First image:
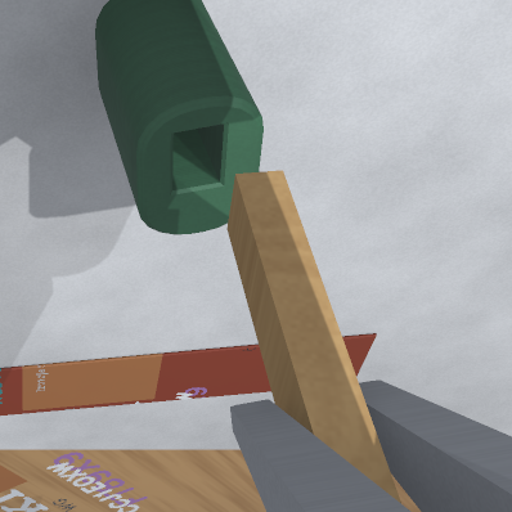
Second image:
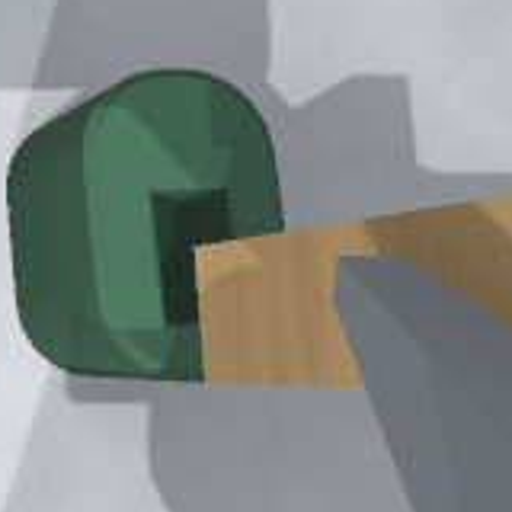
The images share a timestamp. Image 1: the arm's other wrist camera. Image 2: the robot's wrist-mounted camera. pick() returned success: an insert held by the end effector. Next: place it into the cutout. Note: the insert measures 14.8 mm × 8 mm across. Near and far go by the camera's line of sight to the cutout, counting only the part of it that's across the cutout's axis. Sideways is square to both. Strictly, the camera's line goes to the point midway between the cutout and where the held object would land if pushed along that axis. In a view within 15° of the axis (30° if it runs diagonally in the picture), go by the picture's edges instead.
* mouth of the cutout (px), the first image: (198, 160)
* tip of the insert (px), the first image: (253, 199)
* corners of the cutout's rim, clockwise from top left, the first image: (174, 135), (225, 125), (220, 184), (173, 192)
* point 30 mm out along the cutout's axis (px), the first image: (244, 271)
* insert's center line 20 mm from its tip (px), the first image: (280, 285)
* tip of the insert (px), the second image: (231, 314)
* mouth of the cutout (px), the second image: (198, 255)
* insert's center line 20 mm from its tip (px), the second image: (324, 308)
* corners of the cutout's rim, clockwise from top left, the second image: (152, 190), (228, 187), (245, 321), (168, 324)
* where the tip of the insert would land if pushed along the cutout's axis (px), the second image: (172, 318)
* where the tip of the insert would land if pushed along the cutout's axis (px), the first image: (221, 129)

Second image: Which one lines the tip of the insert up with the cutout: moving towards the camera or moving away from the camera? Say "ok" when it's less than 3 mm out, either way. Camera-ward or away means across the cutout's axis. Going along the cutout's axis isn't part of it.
away

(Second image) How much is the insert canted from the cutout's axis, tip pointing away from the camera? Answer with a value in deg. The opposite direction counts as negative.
-5

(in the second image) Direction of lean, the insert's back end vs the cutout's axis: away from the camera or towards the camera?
away

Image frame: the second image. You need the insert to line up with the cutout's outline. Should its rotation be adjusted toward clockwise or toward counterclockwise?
It should be adjusted toward counterclockwise.

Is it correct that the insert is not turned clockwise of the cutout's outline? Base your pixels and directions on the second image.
No
